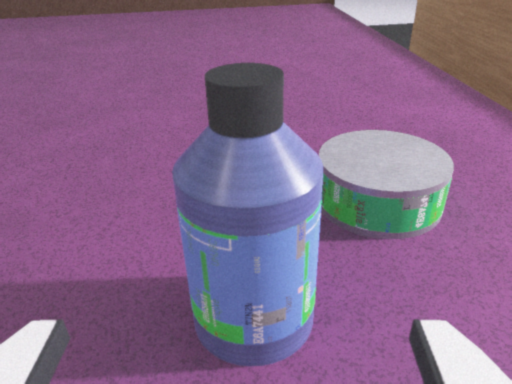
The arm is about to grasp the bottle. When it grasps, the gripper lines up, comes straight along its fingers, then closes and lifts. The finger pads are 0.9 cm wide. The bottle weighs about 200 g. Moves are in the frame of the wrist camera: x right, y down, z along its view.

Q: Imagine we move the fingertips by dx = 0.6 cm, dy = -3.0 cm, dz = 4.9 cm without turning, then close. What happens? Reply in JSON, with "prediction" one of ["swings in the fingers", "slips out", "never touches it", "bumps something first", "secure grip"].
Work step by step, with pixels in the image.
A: Open fingertips: (133, 218) and (382, 216)
Their height above the table: 6.6 cm
Way in: clear.
The fingers overlap it by 2.3 cm from their tips.
Width at the pads: 5.6 cm
Once gripped, the pads press on it about 15° from head-on.
Weight: about 200 g
Center of mass: (250, 235)
The pads can hold that.
Answer: {"prediction": "secure grip"}

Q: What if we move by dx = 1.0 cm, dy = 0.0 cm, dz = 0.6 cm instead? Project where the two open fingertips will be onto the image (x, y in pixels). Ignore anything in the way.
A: (106, 322) and (436, 322)

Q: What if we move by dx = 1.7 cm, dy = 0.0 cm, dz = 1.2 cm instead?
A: (135, 316) and (449, 316)

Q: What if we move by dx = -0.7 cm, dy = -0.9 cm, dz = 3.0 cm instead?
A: (85, 279) and (362, 278)
